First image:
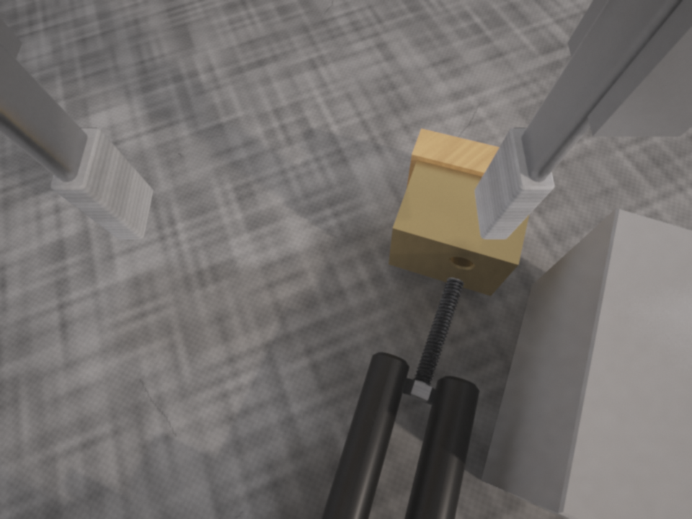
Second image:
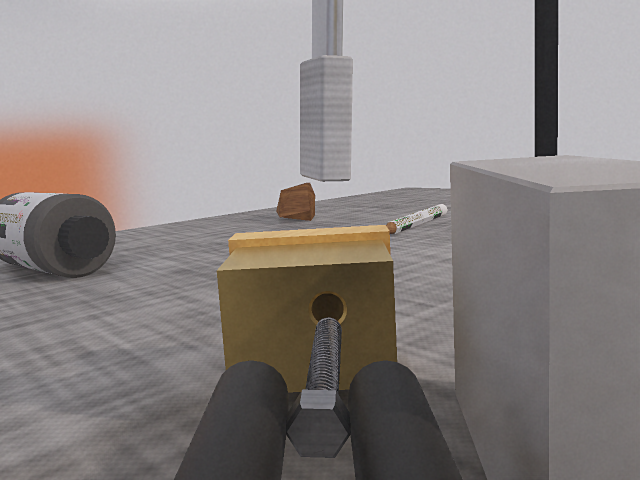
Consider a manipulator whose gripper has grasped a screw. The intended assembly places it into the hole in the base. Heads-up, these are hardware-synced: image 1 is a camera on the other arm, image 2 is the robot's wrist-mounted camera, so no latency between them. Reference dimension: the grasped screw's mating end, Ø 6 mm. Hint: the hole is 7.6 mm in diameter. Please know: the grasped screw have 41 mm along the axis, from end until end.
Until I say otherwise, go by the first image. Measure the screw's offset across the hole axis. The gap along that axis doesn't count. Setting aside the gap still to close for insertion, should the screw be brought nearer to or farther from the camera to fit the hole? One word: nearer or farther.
nearer

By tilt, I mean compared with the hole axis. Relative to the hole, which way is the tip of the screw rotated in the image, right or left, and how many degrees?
Right, 2.8 degrees

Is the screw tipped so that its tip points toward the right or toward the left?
Its tip points toward the right.

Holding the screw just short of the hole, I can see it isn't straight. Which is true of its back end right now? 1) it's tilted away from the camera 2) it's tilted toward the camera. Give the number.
1

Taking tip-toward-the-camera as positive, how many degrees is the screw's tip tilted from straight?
3.3 degrees
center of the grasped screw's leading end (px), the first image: [455, 280]
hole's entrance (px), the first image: [461, 263]
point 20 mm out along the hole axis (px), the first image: [446, 317]
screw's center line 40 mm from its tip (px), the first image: [417, 394]
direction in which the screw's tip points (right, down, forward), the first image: [0.38, -0.88, 0.29]
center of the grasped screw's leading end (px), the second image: [328, 329]
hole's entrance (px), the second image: [327, 309]
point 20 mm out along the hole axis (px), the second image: [327, 339]
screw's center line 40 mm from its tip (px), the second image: [317, 427]
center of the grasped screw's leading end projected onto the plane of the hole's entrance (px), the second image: [328, 321]
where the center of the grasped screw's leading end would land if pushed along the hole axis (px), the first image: [459, 266]

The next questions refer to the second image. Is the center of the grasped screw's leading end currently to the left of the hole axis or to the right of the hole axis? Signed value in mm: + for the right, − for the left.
+0.3
